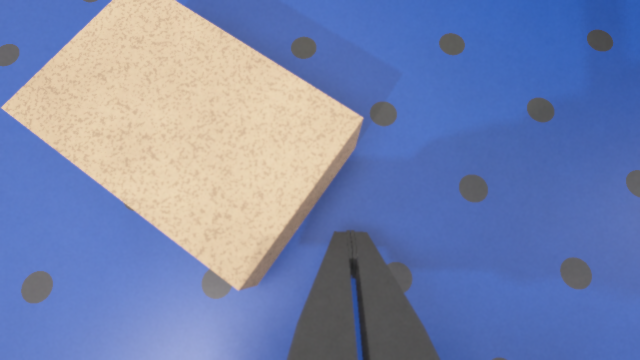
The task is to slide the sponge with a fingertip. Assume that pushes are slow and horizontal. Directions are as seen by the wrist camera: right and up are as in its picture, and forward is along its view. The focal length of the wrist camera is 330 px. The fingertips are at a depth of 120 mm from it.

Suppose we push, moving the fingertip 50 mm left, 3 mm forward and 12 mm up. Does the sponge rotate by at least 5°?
Yes.
